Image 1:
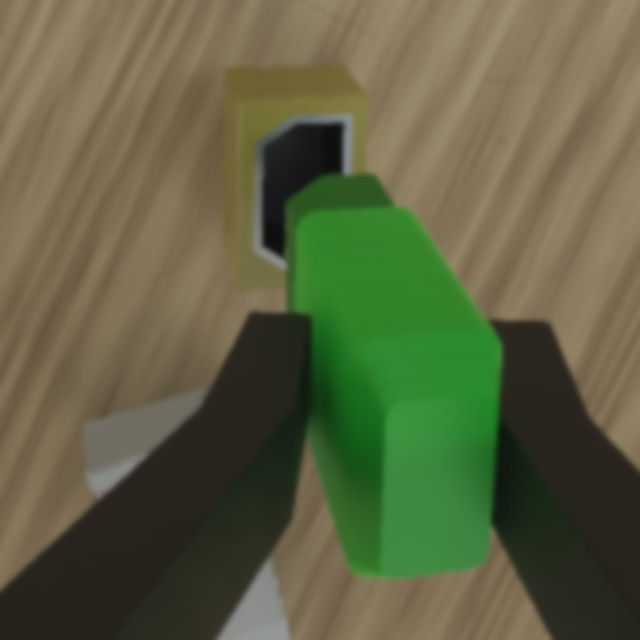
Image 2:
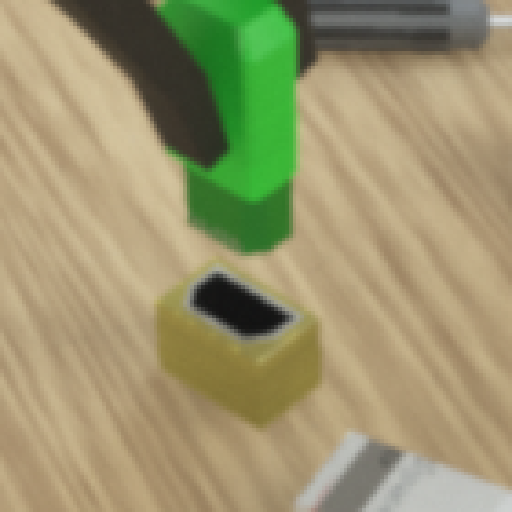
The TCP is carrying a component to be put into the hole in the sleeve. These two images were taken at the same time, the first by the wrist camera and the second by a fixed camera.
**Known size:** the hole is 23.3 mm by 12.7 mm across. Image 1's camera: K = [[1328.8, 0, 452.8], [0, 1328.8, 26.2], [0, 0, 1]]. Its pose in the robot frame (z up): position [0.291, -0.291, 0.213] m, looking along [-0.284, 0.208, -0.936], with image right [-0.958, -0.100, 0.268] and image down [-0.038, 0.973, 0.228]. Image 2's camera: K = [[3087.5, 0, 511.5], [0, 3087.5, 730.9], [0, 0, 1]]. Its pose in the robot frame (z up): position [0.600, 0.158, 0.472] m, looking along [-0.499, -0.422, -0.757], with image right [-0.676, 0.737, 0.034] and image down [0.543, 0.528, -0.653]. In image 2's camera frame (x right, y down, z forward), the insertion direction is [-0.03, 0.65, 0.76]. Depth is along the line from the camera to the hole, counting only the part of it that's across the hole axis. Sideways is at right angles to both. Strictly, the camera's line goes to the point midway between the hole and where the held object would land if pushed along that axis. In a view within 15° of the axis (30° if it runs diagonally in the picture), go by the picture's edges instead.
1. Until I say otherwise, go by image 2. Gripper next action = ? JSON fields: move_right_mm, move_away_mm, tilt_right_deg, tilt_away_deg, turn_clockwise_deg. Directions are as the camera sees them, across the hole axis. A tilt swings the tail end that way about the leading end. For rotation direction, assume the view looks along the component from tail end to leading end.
{"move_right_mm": -0.1, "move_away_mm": 0.1, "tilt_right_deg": 0, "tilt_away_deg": 0, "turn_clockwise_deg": 0}
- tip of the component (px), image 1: (329, 252)
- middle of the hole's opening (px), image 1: (302, 195)
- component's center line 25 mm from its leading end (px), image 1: (366, 332)
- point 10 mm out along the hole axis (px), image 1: (313, 218)
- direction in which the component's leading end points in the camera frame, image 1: [-0.27, -0.23, 0.94]
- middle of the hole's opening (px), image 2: (237, 307)
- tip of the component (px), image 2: (234, 227)
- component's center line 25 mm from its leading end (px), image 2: (229, 133)
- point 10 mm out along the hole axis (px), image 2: (235, 272)
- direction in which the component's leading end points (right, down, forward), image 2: [-0.03, 0.65, 0.76]
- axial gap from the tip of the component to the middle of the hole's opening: 22.7 mm
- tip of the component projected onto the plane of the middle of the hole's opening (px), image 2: (237, 308)
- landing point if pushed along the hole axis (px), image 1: (302, 195)
